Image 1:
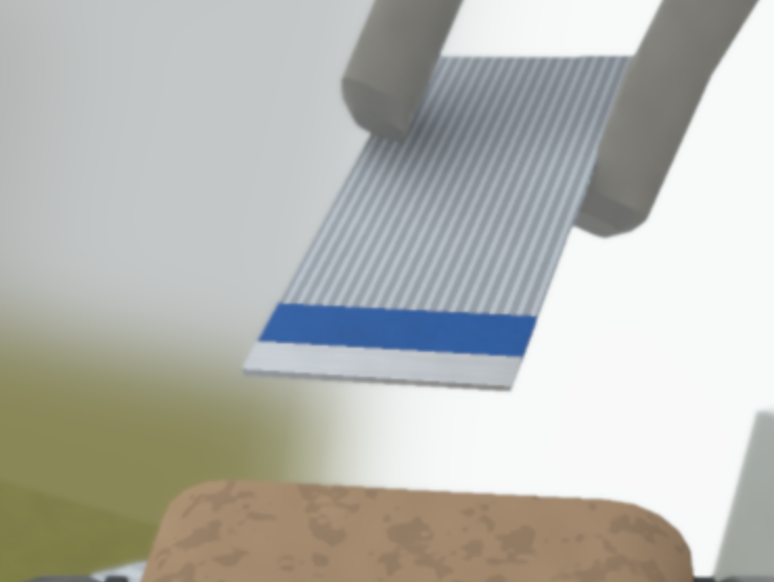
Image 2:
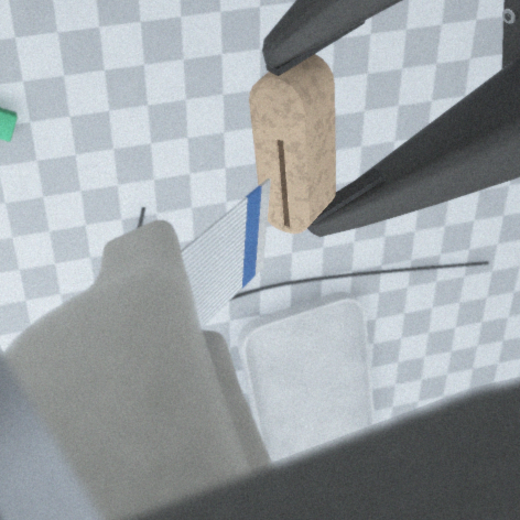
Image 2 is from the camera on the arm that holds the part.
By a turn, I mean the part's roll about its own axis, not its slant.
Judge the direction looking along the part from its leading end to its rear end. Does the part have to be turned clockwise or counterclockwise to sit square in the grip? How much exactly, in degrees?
Clockwise, 28°
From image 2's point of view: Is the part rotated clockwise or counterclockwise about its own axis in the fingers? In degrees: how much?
Clockwise, 28°
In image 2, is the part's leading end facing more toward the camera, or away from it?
Away
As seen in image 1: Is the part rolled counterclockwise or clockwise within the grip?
Counterclockwise
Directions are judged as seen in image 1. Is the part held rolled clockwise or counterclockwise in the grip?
Counterclockwise
